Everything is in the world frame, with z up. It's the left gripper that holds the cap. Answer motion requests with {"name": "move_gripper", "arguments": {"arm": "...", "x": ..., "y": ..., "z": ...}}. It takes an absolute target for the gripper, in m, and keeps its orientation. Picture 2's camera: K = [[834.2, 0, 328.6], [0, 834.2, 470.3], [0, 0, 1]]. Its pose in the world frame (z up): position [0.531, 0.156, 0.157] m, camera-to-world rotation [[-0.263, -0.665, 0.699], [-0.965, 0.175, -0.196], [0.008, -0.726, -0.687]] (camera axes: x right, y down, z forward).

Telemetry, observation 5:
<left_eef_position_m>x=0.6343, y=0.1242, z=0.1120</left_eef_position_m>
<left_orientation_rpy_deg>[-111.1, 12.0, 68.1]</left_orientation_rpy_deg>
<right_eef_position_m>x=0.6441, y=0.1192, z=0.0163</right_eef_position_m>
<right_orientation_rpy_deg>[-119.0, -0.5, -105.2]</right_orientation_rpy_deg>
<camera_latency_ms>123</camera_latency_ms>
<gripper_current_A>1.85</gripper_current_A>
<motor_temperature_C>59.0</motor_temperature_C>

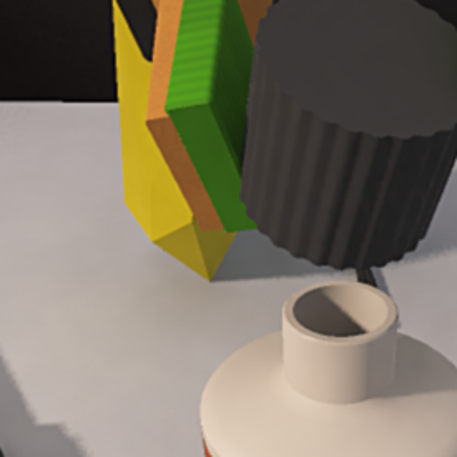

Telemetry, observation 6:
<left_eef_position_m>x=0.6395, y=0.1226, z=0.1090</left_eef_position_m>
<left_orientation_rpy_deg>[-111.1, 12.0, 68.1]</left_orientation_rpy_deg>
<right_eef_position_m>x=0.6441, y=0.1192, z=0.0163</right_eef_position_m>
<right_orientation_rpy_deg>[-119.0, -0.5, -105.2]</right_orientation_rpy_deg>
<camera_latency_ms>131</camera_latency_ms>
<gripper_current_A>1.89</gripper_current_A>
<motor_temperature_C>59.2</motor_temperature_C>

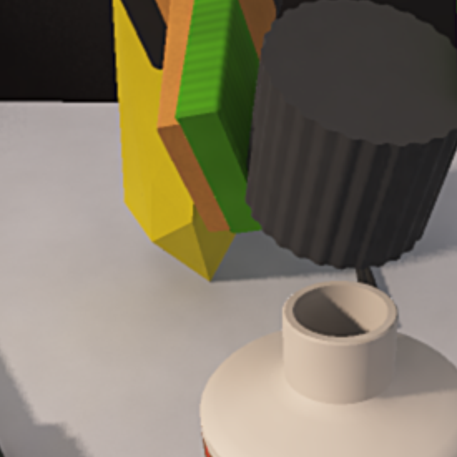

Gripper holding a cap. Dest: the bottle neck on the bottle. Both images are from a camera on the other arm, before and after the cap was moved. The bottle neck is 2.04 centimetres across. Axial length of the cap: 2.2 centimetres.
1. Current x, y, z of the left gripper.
x=0.6395, y=0.1226, z=0.1090
